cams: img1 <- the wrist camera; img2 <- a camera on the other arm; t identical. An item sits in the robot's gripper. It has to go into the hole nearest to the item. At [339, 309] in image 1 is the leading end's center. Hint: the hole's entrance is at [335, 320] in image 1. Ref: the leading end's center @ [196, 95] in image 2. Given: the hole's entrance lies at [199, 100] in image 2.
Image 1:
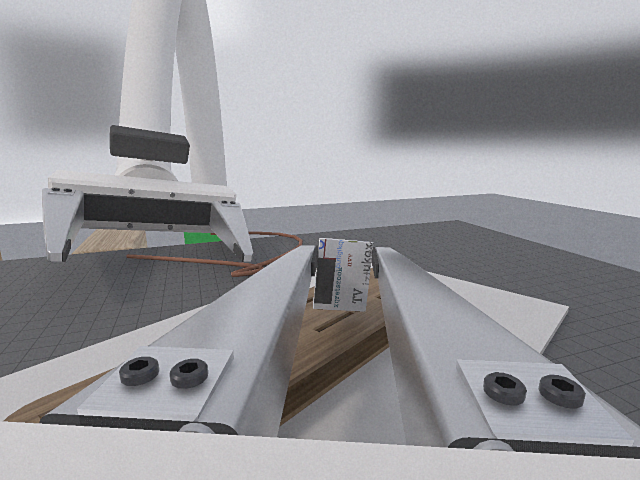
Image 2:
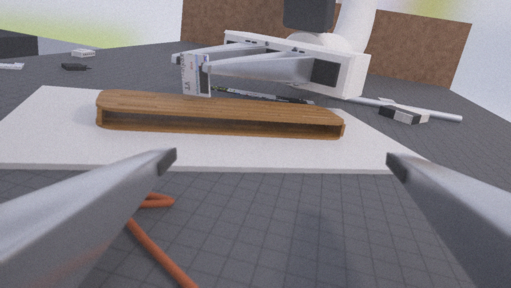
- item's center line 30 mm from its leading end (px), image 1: [346, 244]
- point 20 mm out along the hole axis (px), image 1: [335, 278]
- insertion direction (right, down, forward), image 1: [0.01, 0.97, 0.26]
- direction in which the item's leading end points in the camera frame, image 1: [-0.10, 0.99, 0.14]
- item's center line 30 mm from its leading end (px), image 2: [194, 56]
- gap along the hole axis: 4.1 mm
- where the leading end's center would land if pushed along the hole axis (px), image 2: [196, 100]
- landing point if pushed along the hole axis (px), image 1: [339, 318]
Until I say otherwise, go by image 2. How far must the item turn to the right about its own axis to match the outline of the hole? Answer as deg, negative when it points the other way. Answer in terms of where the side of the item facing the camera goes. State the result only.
41
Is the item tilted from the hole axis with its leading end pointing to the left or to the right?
right
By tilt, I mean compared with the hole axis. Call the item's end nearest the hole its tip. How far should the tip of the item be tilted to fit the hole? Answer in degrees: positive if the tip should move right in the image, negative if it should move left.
-9°
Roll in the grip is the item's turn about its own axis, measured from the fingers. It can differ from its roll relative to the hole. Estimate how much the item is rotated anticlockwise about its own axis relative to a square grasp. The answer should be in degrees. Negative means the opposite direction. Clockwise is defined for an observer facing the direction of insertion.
11
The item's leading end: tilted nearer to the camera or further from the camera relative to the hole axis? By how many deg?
further, 2°
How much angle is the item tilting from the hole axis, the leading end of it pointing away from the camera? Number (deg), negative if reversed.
2
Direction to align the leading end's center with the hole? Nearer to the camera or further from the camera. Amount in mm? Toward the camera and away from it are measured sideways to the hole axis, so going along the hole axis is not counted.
further, 0.4 mm
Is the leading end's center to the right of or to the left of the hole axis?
left
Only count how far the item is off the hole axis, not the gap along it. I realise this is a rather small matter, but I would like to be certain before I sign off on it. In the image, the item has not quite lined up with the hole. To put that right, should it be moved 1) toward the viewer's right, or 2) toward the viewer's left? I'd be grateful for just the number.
1
